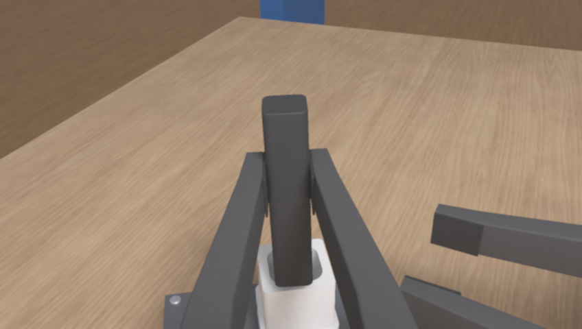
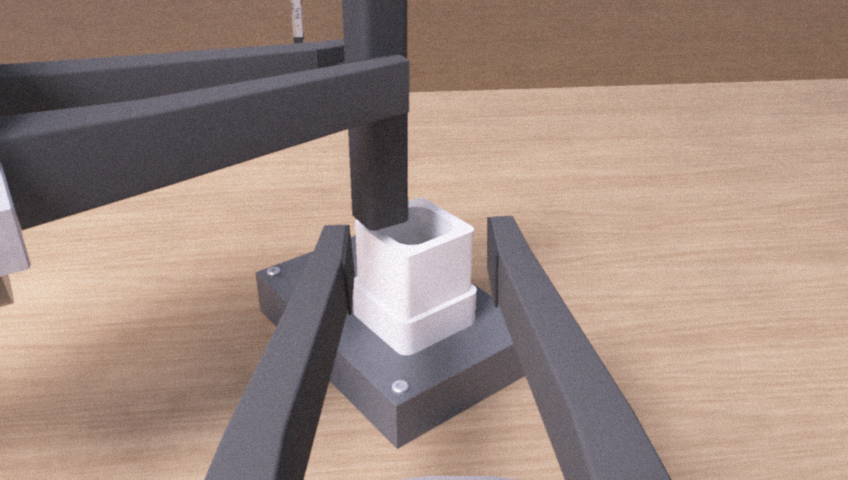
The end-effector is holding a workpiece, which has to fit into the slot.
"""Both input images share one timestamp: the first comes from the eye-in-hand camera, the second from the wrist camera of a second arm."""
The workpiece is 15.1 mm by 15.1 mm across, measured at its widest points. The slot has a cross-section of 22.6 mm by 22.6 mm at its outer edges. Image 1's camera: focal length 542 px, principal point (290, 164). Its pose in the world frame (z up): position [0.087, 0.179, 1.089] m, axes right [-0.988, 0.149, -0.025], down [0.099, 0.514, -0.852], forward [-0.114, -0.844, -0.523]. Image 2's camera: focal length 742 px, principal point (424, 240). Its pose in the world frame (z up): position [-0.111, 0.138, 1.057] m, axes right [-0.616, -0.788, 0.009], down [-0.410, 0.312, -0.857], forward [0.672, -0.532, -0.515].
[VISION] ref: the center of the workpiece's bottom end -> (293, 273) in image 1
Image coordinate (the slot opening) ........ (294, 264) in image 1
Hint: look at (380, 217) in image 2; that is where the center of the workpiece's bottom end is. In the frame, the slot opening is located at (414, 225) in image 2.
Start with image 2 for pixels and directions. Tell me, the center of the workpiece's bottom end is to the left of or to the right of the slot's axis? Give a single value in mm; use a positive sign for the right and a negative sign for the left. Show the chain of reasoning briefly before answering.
Tip at (380, 217), slot at (414, 225)
Gap along the axis ≈ 6.3 mm
Pushed straight in, it lands at (380, 233)
Its miss has a component of 33.7 px to the left
Scale that way ≈ 2.97 px/mm
Offset = 33.7 / 2.97 = 11.3 mm
=> -11.3

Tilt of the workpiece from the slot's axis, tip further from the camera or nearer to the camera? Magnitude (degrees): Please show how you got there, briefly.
Tip at (380, 217)
50 mm back along its center line: (376, 68)
If it were straight, that would be at (376, 69)
The difference has a component of 1.0 px further from the camera
At about 1.08 px/mm, that's 1.0 / 1.08 = 0.9 mm
Its back end leans asin(0.9 / 50) = 1° that way, so its tip points nearer to the camera
=> Nearer, 1°

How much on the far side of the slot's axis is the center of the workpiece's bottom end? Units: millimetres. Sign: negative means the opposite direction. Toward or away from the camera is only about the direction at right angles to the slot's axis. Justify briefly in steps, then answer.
Image 2: tip at (380, 217), slot at (414, 225)
Image 1: tip at (293, 273), slot at (294, 264)
Let g be the gap along the axis, d the offset away from image 2's camera, and s the offset to the right in image 2
s ≈ -11.4 mm
In image 2 it looks 2.5 mm out along the axis: 0.87 g + 0.5 d + 0.01 s = 2.5
In image 1 it looks -0.5 mm across the axis (right is positive): -0.88 d + 0.47 s = -0.5
Solving: g = 6.2 mm, d = -5.5 mm
=> -5.5

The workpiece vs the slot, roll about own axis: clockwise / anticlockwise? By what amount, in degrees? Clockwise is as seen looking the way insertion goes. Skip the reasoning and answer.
Clockwise, 7°

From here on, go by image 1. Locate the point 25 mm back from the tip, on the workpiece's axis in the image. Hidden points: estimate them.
(290, 224)

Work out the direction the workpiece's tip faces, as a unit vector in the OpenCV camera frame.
[0.04, 0.86, 0.52]

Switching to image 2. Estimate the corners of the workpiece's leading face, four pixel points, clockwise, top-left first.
(349, 213), (388, 203), (411, 221), (370, 232)

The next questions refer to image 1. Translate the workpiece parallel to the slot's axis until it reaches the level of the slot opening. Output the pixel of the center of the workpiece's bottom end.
(293, 285)

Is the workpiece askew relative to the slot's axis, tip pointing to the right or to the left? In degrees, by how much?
Right, 1°
